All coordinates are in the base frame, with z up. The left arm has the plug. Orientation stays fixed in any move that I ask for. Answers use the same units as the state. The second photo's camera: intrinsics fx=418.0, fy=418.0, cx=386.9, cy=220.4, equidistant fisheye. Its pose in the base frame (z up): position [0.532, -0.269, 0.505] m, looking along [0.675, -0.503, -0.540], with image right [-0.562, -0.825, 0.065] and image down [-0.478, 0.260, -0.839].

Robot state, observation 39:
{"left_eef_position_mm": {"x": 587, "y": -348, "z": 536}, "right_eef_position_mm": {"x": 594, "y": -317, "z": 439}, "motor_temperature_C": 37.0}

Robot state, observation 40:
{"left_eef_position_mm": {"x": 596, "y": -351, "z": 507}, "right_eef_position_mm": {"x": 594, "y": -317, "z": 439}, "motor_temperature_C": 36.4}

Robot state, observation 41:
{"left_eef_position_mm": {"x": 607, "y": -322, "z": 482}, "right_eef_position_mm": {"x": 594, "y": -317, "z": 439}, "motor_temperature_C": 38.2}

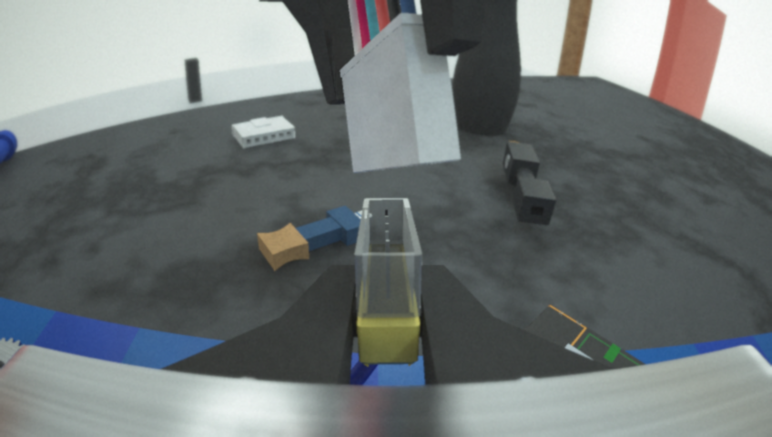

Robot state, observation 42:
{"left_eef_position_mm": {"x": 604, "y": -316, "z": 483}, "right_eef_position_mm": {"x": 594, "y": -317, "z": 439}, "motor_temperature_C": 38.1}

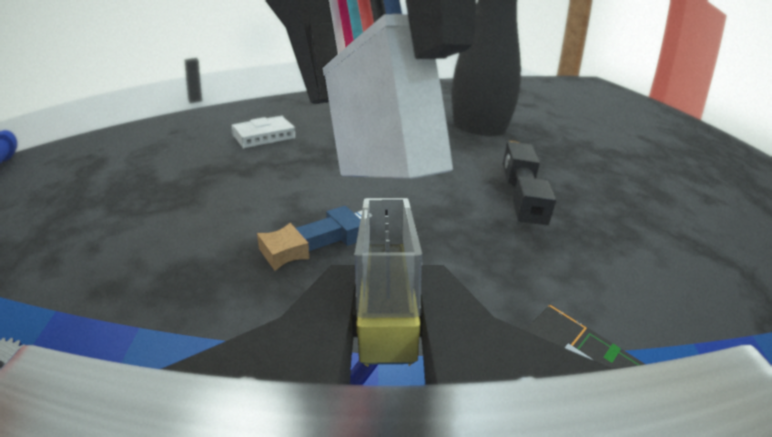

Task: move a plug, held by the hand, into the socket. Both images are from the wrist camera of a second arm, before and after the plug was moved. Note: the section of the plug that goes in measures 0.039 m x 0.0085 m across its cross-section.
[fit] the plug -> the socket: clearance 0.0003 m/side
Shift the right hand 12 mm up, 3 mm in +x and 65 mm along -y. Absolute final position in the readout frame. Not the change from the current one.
{"x": 597, "y": -382, "z": 451}
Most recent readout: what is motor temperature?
38.1 C
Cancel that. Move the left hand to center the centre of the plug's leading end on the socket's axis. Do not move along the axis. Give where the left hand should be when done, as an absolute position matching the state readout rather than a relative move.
{"x": 604, "y": -316, "z": 483}
